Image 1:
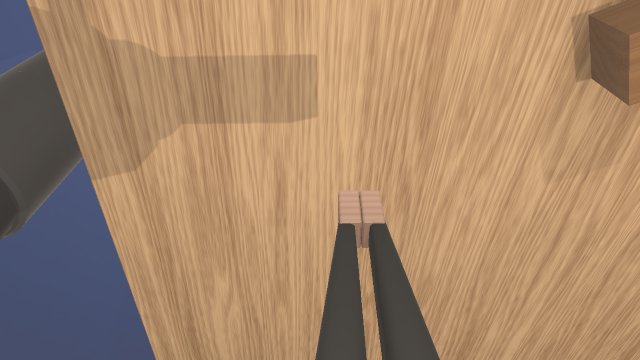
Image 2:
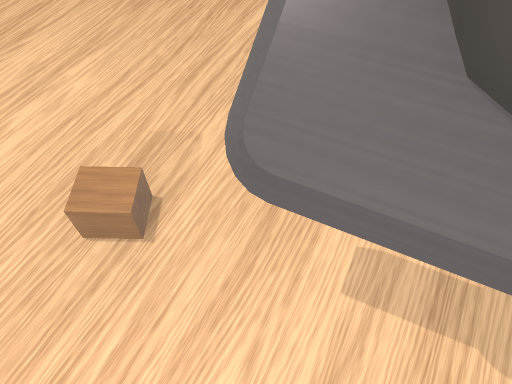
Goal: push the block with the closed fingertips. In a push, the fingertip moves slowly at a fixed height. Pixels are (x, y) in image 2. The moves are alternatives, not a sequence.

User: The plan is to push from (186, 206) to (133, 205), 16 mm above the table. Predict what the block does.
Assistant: It slides along with almost no turn.

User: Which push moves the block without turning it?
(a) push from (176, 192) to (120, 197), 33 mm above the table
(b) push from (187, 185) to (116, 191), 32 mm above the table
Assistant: (b)

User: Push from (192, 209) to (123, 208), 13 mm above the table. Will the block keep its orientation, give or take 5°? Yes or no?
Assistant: Yes
